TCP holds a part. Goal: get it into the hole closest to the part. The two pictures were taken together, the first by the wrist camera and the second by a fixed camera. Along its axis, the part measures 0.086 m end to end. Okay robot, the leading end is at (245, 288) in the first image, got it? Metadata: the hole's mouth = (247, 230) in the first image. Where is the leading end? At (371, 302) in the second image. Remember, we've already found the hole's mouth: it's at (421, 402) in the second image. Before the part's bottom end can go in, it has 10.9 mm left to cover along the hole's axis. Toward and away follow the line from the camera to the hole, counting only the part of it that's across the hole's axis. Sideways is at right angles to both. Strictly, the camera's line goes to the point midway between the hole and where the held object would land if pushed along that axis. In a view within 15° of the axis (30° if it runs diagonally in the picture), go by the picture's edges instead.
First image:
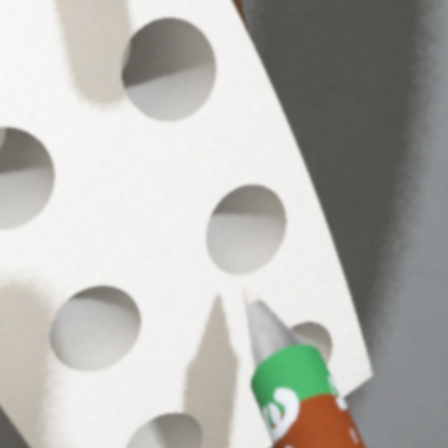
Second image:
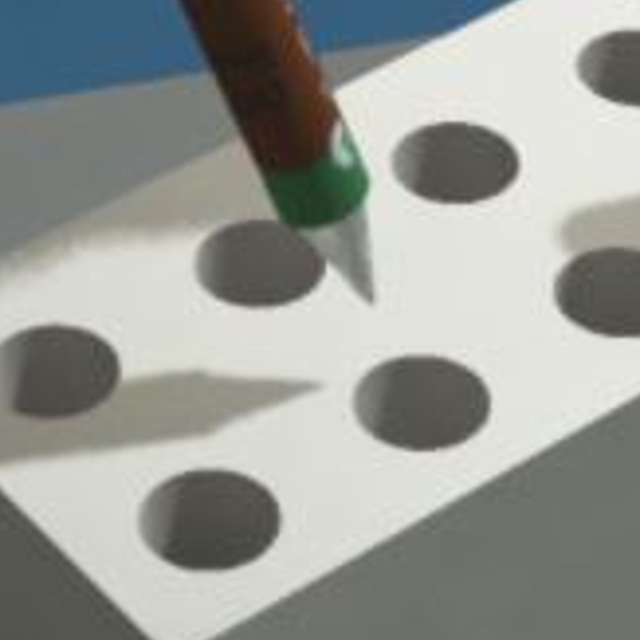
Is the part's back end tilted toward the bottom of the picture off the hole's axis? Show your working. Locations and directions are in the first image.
Leading end at (245, 288)
20 mm back along its center line: (294, 391)
If it were straight, that would be at (313, 351)
The difference has a component of 43.7 px toward the bottom of the picture
At about 7.62 px/mm, that's 43.7 / 7.62 = 5.7 mm
Its back end leans asin(5.7 / 20) = 17° that way, so its leading end points toward the top of the picture
Answer: yes
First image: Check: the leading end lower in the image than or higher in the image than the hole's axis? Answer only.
lower
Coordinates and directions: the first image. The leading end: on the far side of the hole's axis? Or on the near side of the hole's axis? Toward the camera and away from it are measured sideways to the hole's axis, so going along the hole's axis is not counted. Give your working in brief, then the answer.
The first image: leading end at (245, 288), hole at (247, 230)
The second image: leading end at (371, 302), hole at (421, 402)
Let g be the gap along the axis, d the offset away from the first image's camera, and s the offset downward in the first image
s ≈ 7.2 mm
In the first image it looks 4.8 mm out along the axis: 0.58 g + 0.81 d - 0.04 s = 4.8
In the second image it looks 11.0 mm out along the axis: 0.73 g - 0.62 d + 0.31 s = 11.0
Solving: g = 10.8 mm, d = -1.4 mm
Answer: near side
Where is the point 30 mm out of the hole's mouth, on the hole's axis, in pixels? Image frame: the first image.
(350, 309)
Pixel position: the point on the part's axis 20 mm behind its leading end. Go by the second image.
(313, 172)
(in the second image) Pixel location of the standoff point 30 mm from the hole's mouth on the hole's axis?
(425, 199)
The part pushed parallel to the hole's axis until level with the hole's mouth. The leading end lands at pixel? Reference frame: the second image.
(371, 373)
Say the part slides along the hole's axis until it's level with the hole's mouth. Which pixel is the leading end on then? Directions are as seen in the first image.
(215, 261)
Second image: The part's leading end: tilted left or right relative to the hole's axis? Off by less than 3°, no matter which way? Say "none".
right
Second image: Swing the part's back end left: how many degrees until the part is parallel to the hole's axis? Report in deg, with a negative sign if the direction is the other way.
-19
